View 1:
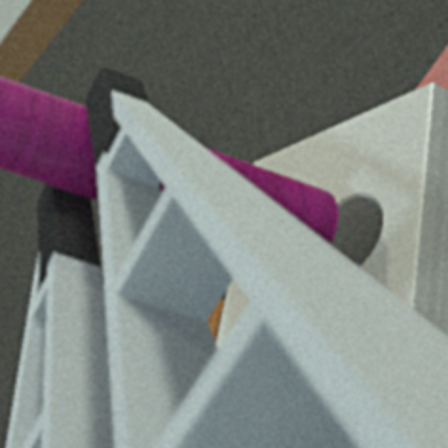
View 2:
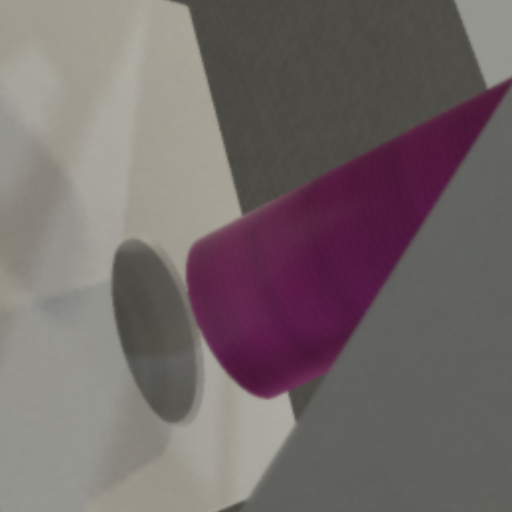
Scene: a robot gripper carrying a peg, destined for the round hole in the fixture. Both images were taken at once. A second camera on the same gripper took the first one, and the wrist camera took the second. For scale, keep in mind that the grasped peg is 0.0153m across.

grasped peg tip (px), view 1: [312, 228]
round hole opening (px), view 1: [346, 234]
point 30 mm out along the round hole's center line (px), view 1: [222, 162]
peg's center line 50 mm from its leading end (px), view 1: [64, 144]
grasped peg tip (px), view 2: [239, 316]
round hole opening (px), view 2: [159, 328]
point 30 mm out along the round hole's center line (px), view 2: [471, 235]
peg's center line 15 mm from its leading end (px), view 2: [383, 244]
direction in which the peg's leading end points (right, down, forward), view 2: [-0.85, 0.45, 0.26]
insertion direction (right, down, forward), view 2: [-0.94, 0.30, 0.17]
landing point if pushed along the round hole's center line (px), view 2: [147, 343]
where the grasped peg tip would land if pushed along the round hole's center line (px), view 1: [348, 249]
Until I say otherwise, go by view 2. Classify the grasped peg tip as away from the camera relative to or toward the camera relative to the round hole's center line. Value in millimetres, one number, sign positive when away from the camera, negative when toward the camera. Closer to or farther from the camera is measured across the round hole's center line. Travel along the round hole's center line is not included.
-3.5
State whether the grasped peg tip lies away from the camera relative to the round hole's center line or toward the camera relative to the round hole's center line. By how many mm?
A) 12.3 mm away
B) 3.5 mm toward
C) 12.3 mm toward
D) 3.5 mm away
B
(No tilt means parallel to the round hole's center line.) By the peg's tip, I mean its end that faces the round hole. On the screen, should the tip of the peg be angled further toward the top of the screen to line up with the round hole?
Yes
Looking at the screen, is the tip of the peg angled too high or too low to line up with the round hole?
Too low
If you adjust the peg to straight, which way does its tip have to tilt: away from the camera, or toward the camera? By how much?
Toward the camera, 6.3 degrees
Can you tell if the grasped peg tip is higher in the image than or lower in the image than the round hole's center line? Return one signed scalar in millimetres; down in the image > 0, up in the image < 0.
1.0
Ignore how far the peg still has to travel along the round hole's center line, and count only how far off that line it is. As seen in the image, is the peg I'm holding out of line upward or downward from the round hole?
downward
